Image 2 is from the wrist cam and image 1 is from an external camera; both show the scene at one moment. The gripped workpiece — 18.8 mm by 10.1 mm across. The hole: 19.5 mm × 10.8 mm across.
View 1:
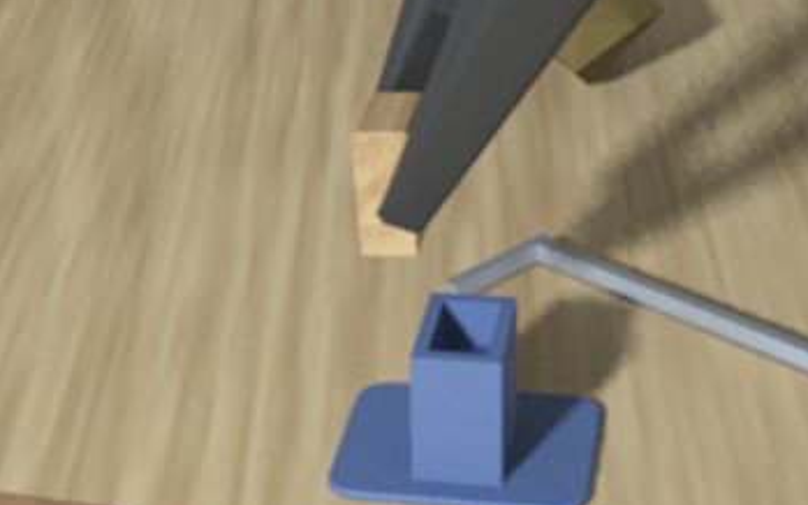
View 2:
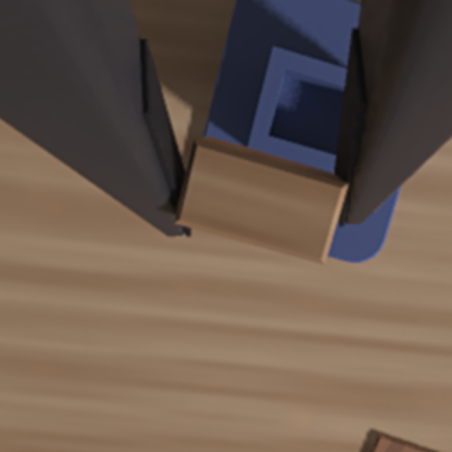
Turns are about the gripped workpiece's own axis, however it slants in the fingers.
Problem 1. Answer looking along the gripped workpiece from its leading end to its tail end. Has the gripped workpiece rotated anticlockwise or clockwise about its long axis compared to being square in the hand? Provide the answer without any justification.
Anticlockwise

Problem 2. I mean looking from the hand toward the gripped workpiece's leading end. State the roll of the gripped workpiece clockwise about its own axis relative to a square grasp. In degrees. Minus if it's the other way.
19

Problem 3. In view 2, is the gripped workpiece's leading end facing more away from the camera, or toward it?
Away
